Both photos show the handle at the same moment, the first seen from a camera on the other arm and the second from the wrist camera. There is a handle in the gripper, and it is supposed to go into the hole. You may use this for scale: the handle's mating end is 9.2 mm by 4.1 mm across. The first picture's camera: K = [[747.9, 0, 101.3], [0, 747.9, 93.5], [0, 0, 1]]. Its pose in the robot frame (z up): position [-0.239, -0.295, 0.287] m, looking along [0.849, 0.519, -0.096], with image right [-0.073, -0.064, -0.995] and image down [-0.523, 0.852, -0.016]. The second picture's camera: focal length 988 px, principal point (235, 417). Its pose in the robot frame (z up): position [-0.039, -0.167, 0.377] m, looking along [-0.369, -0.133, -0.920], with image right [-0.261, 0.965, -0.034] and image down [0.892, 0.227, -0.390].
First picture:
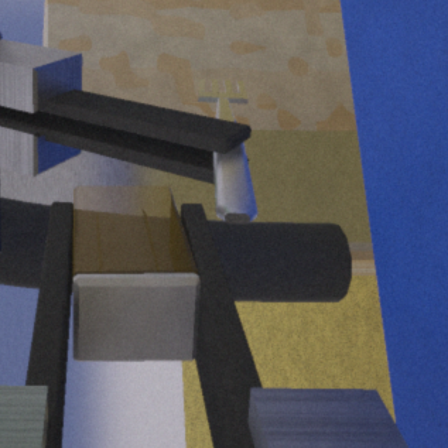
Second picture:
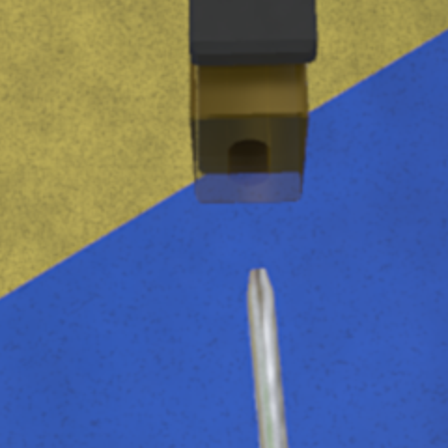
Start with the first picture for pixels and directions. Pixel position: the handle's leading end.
(237, 218)
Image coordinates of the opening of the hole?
(121, 219)
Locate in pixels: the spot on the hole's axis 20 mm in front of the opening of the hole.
(116, 183)
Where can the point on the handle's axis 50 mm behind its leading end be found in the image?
(229, 154)
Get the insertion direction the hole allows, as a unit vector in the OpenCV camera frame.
[0.04, 0.26, -0.96]
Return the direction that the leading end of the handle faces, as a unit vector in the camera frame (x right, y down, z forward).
[-0.13, 0.20, -0.97]
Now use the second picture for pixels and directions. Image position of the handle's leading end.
(257, 274)
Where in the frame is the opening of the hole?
(249, 163)
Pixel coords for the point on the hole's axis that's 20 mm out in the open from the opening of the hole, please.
(252, 296)
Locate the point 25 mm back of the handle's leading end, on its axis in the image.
(272, 429)
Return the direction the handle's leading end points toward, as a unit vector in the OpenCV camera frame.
[-0.08, -0.98, 0.18]
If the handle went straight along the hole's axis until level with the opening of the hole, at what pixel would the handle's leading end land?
(257, 255)
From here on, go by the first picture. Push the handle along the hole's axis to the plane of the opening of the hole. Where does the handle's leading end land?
(240, 225)
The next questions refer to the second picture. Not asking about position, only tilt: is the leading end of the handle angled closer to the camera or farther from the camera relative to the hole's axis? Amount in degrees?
Closer, 10 degrees
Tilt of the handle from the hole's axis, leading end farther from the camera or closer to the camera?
Closer
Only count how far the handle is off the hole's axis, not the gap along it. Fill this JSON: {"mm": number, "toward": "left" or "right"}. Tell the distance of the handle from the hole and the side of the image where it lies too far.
{"mm": 0.8, "toward": "right"}
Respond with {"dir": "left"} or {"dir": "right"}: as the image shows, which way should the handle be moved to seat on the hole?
{"dir": "left"}
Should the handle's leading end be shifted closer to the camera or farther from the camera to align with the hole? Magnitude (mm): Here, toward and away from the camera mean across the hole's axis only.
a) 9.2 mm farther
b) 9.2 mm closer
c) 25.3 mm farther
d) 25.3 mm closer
d
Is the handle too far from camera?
Yes
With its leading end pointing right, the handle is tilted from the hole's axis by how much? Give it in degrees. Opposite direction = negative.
-3
